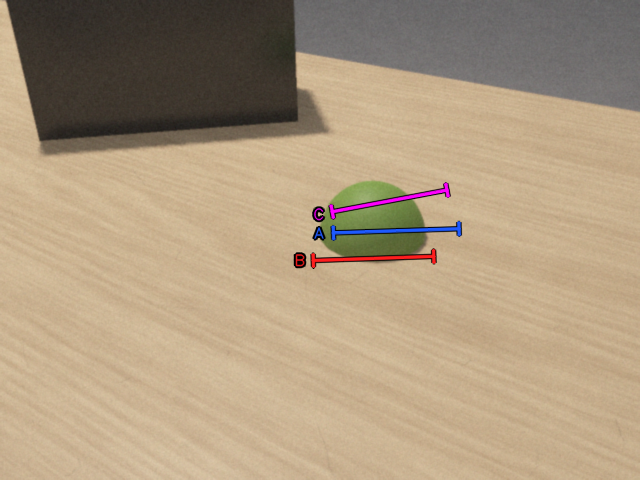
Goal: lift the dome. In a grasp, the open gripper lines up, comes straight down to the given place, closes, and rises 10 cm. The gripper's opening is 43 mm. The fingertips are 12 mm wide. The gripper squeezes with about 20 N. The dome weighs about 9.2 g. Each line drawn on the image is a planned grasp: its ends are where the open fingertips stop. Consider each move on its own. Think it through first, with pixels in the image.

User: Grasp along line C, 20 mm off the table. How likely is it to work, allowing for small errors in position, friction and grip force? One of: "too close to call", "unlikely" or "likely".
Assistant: Open fingertips: (332, 211) and (446, 190)
Way in: clear.
Between the pads: nothing. They close 1 mm short of it.
Answer: unlikely

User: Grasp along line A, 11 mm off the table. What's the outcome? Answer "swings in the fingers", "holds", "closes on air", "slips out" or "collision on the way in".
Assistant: Open fingertips: (333, 232) and (459, 228)
Way in: clear.
The fingers overlap it by 5 mm from their tips.
They meet a corner or a slope.
That's too steep for friction to hold.
Answer: slips out
